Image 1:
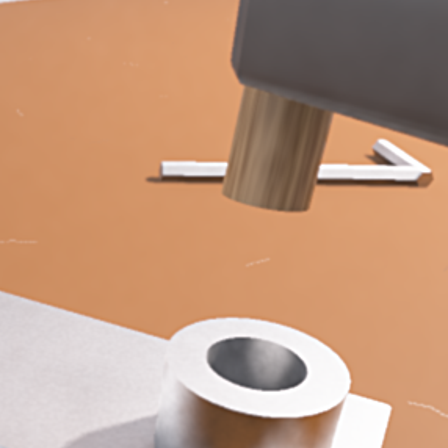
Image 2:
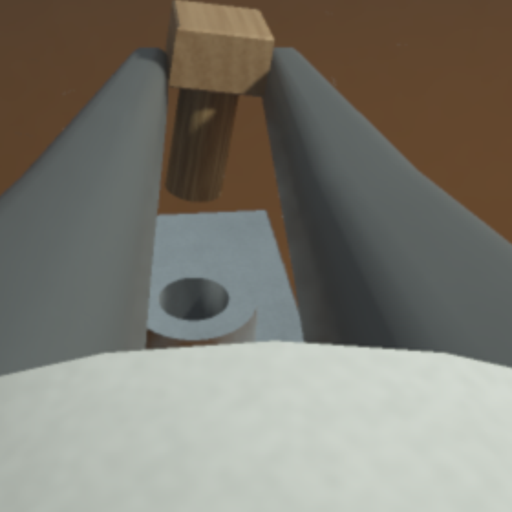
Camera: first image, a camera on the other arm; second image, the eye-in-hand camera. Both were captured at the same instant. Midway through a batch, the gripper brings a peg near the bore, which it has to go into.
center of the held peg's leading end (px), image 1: (264, 199)
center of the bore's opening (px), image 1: (256, 362)
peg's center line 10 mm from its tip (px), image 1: (283, 121)
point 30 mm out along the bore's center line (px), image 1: (298, 160)
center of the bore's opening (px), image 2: (193, 298)
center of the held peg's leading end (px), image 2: (193, 187)
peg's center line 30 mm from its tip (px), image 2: (216, 46)
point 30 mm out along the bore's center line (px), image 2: (193, 168)
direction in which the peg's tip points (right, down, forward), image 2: [-0.15, 0.93, 0.35]
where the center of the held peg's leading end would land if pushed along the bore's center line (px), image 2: (193, 288)
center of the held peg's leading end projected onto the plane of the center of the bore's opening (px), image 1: (235, 355)
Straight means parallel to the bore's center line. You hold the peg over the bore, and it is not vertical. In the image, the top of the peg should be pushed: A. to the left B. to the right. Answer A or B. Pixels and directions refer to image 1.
A
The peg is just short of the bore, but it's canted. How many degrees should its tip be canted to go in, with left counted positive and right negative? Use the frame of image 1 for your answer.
-2°
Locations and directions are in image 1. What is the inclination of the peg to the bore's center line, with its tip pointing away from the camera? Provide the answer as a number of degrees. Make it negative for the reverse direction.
-8
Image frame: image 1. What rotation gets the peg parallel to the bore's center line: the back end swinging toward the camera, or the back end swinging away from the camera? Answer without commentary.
toward
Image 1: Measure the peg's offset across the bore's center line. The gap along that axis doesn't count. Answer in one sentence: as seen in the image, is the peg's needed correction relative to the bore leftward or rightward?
Its needed correction is rightward.
